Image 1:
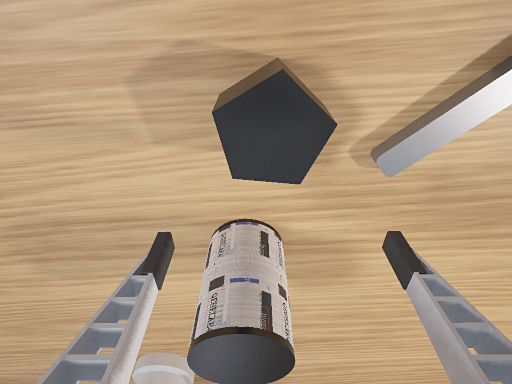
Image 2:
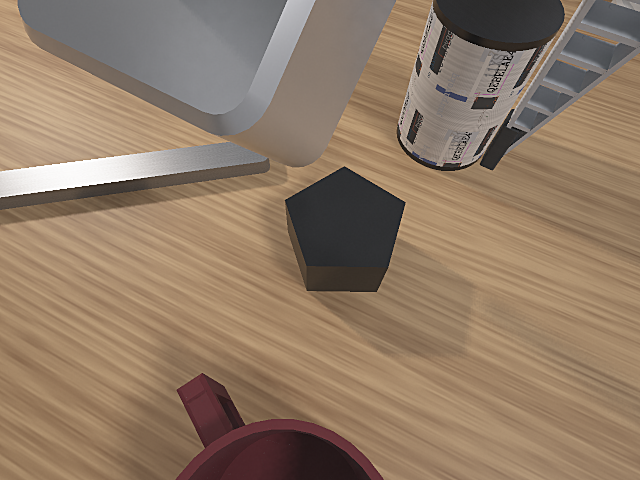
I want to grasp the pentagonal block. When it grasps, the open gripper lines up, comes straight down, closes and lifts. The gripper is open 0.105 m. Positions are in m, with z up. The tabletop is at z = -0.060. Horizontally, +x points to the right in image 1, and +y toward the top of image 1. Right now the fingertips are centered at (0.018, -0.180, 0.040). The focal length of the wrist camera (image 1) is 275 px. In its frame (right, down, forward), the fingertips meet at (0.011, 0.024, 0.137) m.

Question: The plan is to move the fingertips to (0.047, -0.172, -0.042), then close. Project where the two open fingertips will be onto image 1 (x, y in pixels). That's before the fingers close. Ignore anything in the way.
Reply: (239, 152) and (384, 151)

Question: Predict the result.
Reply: A finger hits the pentagonal block on the way in.

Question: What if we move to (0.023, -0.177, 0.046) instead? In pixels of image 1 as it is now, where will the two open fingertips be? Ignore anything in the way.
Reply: (180, 242) and (401, 241)

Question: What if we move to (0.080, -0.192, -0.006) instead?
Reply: (287, 204) and (447, 203)
